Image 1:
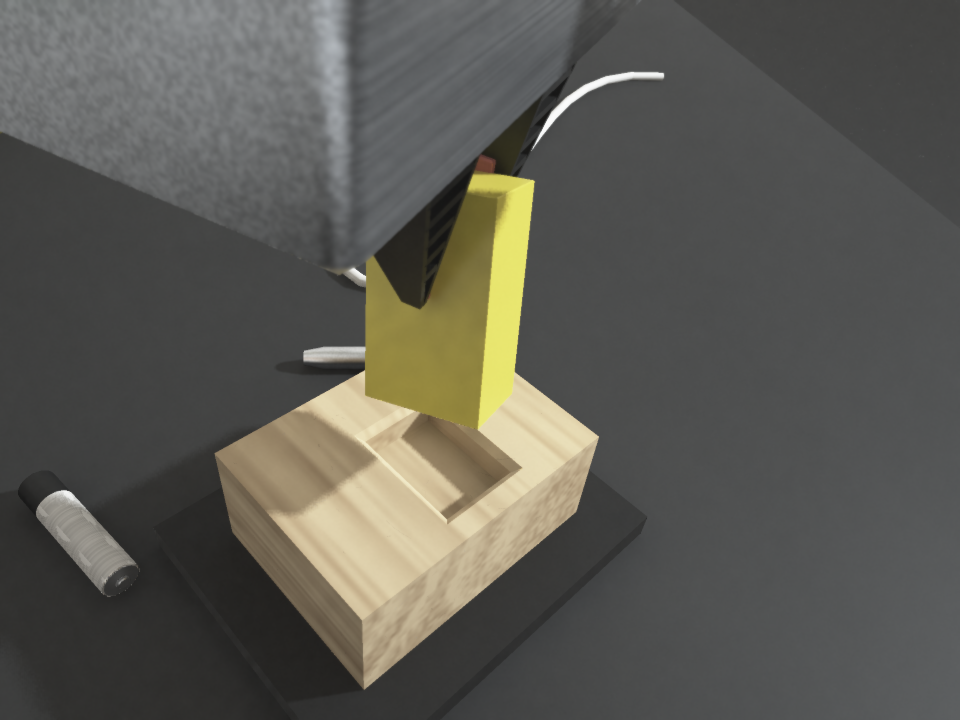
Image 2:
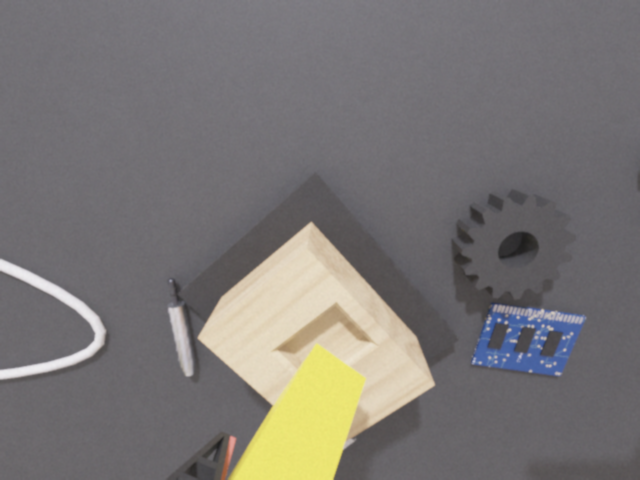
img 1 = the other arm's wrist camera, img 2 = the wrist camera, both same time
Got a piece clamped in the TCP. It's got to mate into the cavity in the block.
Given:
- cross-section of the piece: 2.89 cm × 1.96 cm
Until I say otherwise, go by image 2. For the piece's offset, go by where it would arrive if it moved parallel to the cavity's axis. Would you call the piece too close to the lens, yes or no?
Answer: No

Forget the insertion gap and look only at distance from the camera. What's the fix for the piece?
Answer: Move it toward the camera.

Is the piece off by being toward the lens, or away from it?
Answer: Away from the lens, 0.7 mm.

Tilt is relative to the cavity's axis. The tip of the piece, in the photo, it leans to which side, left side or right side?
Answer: right

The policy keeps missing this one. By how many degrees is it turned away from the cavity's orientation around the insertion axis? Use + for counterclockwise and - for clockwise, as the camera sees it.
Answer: 20°

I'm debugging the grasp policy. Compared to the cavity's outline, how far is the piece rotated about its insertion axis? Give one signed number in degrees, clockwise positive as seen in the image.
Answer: -20°
